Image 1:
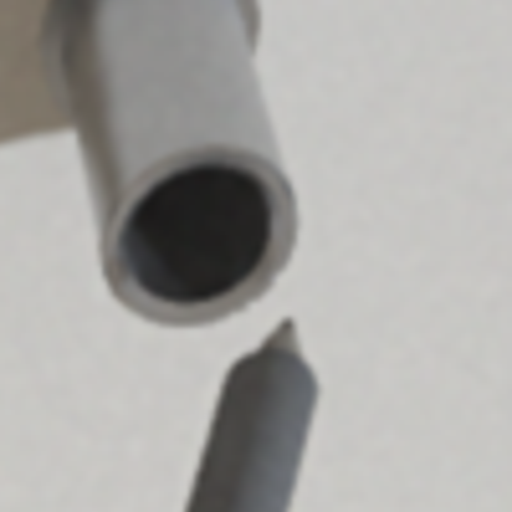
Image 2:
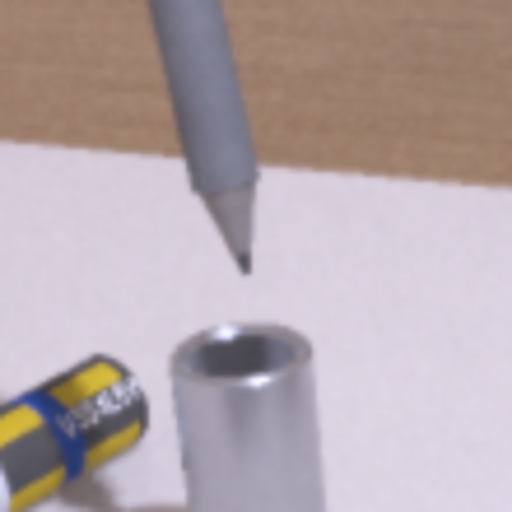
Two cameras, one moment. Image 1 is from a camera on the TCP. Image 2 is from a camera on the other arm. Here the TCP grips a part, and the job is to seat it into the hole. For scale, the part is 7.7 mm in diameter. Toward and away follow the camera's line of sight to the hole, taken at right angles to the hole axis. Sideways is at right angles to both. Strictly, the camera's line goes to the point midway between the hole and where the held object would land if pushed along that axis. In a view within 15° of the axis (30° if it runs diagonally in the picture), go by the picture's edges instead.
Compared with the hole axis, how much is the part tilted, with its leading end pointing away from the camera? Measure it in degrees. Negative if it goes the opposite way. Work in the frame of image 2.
-16

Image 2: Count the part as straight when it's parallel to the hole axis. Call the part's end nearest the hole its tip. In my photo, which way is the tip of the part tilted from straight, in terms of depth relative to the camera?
Toward the camera

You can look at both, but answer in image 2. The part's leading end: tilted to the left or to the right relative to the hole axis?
right

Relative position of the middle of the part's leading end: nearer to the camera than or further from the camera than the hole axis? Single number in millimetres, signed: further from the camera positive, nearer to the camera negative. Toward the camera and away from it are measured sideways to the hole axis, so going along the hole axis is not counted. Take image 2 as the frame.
-5.7

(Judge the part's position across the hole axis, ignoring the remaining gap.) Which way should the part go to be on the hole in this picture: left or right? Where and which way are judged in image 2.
left

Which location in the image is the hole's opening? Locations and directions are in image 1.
(199, 242)

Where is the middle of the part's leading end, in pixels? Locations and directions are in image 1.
(289, 321)

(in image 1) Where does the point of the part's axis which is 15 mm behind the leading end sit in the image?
(259, 428)

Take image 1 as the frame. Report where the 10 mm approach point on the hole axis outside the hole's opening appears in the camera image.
(215, 307)

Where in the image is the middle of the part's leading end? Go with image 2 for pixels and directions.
(246, 275)

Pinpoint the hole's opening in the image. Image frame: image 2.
(240, 351)

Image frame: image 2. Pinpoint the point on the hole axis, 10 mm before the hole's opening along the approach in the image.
(232, 270)

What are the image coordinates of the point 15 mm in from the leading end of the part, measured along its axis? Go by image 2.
(215, 139)

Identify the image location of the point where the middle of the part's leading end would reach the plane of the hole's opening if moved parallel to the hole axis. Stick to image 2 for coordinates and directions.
(256, 370)

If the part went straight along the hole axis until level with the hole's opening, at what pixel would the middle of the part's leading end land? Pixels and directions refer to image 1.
(267, 245)
